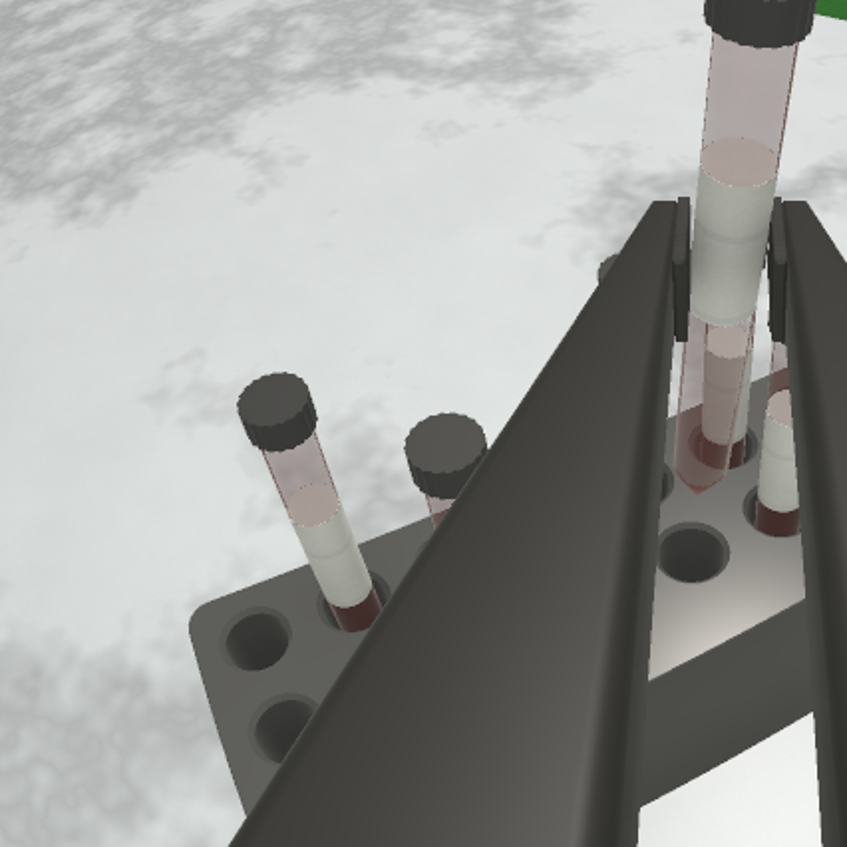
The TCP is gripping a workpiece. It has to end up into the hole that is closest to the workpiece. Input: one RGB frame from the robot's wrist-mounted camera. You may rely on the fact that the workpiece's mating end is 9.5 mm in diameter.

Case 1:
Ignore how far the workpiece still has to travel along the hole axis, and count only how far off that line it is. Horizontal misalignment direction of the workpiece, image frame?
right
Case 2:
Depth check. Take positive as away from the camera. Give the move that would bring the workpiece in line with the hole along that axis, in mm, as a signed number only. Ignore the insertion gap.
+3.0
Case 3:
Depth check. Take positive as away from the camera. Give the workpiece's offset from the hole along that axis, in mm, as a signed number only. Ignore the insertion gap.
-3.0
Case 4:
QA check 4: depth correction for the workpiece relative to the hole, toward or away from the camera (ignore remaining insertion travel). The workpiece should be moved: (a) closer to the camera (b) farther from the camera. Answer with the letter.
b
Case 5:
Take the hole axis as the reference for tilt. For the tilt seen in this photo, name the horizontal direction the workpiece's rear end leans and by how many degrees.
Right, 2.8°
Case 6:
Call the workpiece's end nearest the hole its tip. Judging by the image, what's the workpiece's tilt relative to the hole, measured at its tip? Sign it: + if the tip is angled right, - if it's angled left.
-2.8°
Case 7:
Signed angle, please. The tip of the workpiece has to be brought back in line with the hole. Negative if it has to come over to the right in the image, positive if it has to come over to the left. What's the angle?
-2.8°
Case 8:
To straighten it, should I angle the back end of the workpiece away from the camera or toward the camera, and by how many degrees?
Away from the camera, 7.8 degrees
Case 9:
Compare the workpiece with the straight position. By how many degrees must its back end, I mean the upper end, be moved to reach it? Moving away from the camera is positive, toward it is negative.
+7.8°
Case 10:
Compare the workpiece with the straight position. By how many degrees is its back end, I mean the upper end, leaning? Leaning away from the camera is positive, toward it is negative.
-7.8°
